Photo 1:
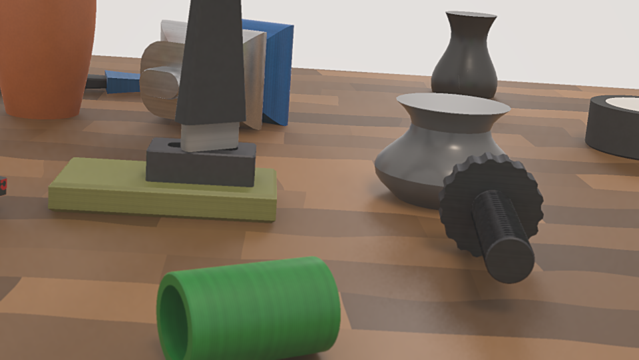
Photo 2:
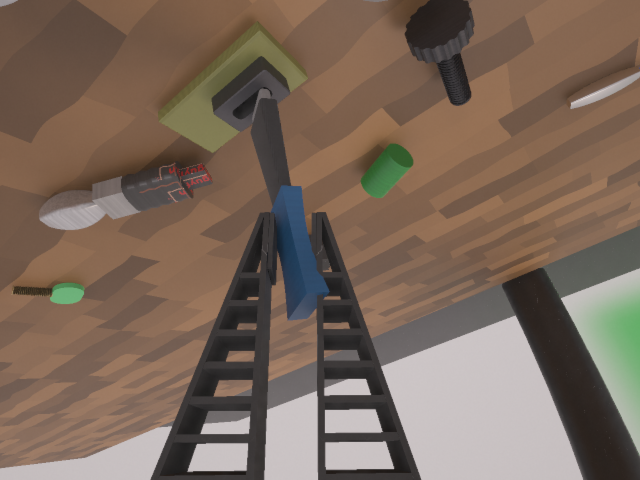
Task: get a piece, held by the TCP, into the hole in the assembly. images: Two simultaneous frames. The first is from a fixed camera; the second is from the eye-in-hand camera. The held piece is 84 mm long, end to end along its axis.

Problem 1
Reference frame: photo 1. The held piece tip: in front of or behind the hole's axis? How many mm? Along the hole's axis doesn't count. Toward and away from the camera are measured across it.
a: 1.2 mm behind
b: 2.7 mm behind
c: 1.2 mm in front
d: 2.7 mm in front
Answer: d
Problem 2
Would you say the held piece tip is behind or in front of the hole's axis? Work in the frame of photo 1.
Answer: in front
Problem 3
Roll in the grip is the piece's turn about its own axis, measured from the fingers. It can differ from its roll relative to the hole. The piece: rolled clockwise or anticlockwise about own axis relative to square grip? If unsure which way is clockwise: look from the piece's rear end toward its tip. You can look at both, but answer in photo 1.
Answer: clockwise
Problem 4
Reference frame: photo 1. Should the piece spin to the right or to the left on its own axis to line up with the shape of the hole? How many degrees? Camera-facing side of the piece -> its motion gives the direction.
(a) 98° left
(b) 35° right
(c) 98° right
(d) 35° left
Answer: d
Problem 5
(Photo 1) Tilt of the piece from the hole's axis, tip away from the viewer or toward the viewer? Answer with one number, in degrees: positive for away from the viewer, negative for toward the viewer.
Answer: 0
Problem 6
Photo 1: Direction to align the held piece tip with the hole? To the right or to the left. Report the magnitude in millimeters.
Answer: left, 1.7 mm
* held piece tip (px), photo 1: [209, 148]
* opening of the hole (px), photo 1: [203, 146]
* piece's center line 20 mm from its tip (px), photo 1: [213, 70]
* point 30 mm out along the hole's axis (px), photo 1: [208, 28]
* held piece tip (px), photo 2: [260, 104]
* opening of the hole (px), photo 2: [252, 103]
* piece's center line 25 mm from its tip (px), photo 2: [271, 153]
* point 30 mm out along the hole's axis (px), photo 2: [265, 163]
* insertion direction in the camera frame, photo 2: [-0.23, -0.85, 0.48]
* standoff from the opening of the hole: 0.2 mm
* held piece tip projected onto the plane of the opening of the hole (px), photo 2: [260, 104]
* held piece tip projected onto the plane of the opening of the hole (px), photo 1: [209, 148]
